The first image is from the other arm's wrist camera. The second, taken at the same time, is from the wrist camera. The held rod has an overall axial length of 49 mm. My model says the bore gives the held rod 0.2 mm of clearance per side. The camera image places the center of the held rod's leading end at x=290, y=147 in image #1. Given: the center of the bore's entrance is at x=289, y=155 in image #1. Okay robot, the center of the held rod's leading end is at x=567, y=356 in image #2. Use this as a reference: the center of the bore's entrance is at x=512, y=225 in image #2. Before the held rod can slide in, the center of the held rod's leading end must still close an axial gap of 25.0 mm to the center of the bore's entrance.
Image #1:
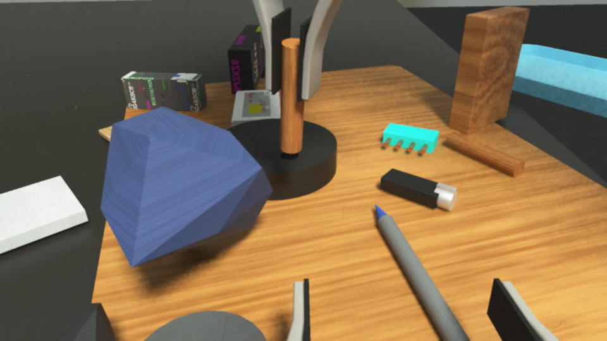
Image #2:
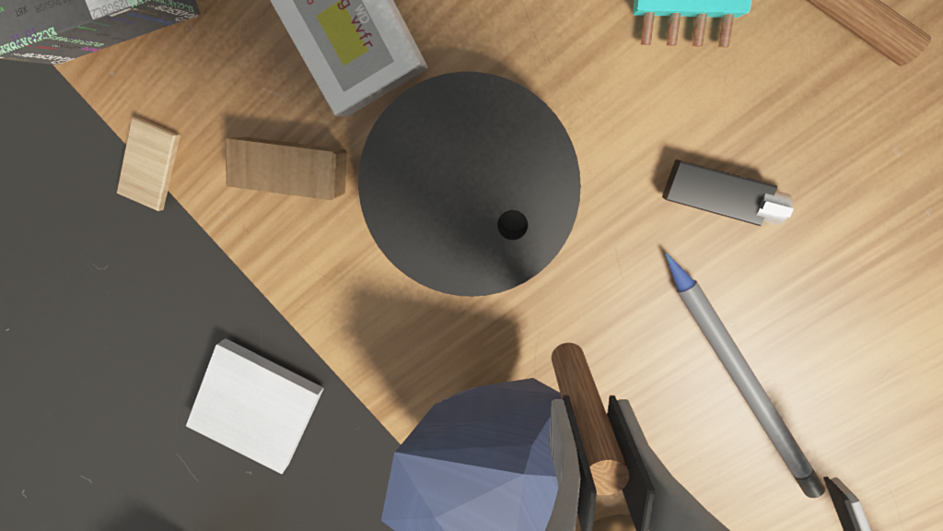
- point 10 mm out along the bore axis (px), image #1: x=288, y=139
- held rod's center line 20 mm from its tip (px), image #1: x=292, y=109
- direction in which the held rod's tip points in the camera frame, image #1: [-0.05, 0.78, 0.62]
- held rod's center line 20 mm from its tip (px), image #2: x=580, y=396
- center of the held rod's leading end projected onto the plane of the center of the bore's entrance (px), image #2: x=563, y=325
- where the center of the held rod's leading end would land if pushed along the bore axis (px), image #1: x=292, y=193
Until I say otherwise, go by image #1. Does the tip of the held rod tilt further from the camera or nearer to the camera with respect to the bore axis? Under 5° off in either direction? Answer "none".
further
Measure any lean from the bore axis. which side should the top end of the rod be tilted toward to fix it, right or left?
left
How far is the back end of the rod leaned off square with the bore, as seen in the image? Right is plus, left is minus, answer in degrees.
3°
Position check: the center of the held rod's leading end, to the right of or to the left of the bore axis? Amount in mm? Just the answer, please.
right, 0.9 mm
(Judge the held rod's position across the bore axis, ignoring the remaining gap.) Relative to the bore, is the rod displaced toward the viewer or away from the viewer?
Toward the viewer
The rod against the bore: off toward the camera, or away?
toward the camera
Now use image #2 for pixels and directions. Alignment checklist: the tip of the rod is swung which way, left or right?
left
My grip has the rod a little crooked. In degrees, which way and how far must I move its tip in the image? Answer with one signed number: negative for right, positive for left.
-7°
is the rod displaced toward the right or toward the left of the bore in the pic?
toward the right
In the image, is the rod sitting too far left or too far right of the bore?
Right
